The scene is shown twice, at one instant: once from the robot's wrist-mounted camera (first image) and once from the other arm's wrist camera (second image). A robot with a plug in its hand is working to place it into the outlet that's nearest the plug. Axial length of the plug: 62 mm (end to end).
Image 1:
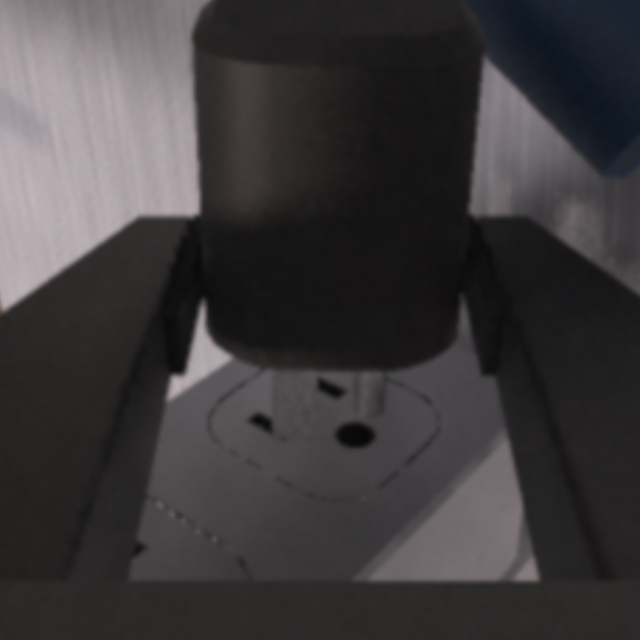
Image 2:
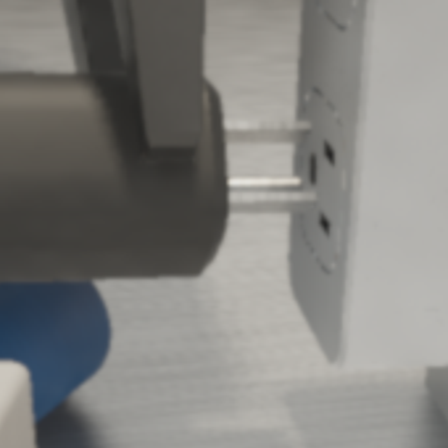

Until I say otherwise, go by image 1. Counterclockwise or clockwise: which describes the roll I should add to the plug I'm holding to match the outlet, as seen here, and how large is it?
Clockwise, 39°.

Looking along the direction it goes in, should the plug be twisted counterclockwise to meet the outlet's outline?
No.

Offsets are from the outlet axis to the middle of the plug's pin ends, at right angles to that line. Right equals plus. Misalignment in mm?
1 mm
